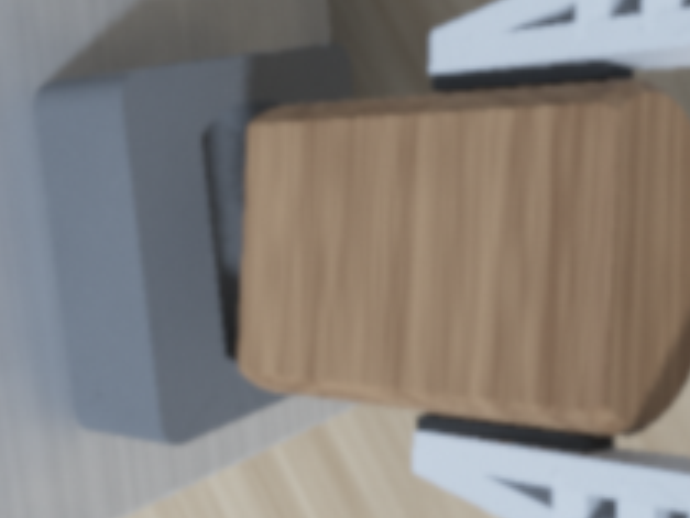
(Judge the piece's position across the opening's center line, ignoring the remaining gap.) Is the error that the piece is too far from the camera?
No
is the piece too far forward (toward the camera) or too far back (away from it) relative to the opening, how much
too far forward, 8.6 mm
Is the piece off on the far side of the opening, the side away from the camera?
No
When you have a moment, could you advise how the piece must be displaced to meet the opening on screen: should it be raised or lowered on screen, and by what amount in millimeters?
Raised, 2.0 mm
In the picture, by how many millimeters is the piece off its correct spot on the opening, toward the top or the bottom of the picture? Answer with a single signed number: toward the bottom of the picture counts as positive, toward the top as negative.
+2.0 mm
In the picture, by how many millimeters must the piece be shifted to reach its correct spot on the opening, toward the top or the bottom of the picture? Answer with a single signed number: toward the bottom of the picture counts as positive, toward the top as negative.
-2.0 mm
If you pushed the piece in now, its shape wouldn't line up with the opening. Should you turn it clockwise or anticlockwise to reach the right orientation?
Turn it anticlockwise.
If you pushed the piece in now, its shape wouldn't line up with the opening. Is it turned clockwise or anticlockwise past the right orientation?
It's turned clockwise past it.
